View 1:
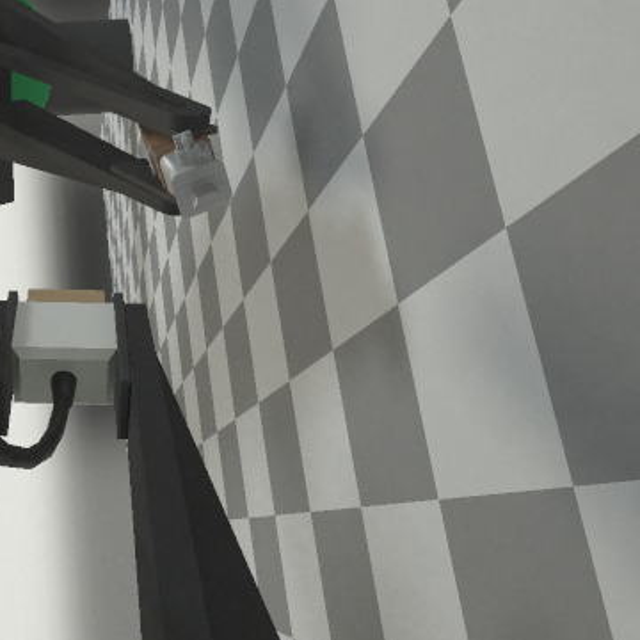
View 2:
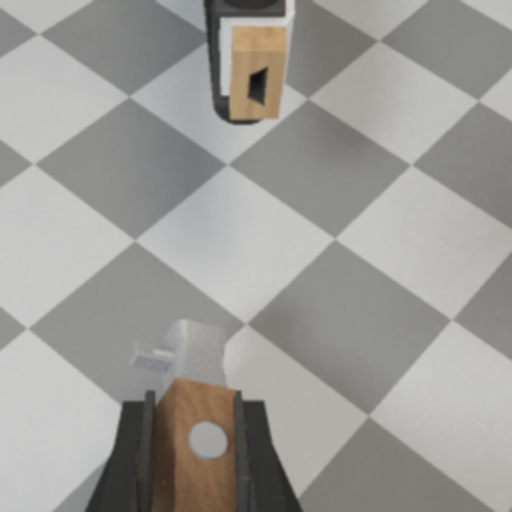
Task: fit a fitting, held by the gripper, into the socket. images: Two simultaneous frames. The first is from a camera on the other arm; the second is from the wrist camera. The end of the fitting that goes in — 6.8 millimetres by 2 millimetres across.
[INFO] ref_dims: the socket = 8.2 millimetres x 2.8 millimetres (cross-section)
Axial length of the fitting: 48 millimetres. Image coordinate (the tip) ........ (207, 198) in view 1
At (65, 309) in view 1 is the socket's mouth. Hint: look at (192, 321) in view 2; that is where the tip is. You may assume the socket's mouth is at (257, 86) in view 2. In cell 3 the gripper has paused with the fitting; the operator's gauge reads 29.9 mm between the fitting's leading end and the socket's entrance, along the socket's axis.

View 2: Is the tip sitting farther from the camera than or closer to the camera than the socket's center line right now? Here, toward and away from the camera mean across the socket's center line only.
farther
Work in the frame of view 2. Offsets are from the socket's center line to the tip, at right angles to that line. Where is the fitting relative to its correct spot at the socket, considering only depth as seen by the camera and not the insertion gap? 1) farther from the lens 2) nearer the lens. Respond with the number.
1
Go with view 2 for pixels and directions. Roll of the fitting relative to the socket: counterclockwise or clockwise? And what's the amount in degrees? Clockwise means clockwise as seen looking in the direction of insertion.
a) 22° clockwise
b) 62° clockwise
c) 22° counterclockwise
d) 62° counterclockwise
a
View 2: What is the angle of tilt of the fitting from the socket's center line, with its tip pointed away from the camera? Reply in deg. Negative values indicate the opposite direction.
6
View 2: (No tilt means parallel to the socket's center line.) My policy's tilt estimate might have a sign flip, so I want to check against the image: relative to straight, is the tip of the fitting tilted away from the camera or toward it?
The tip is tilted away from the camera.
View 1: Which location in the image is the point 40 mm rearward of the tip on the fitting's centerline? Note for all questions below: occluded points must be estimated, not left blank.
(171, 140)
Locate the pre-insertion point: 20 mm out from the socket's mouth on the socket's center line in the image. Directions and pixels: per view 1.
(67, 263)
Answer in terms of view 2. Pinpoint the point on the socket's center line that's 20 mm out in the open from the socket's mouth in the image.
(261, 174)
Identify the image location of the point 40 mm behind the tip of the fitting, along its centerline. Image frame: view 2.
(193, 503)
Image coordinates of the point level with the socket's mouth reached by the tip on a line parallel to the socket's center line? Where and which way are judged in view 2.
(192, 203)
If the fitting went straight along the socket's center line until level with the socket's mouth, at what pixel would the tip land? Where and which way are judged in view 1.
(230, 258)
